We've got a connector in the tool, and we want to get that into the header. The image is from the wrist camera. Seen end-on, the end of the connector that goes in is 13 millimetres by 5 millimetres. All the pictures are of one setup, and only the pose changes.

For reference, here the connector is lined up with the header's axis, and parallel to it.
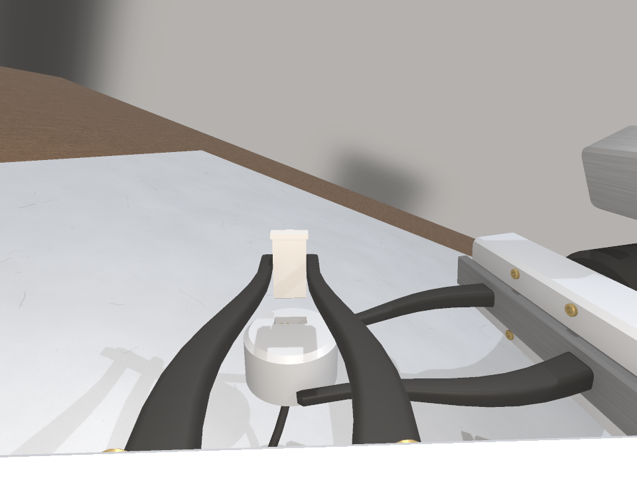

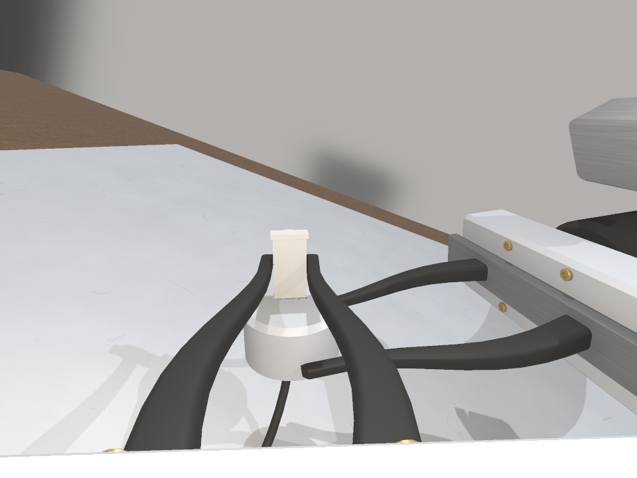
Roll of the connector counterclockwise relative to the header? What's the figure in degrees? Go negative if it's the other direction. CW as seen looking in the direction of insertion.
0
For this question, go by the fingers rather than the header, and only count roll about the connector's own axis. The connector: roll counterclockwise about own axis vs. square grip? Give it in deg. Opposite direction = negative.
4
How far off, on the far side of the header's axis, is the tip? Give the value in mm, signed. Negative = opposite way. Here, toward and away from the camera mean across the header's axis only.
0.0
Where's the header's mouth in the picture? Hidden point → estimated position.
(289, 296)
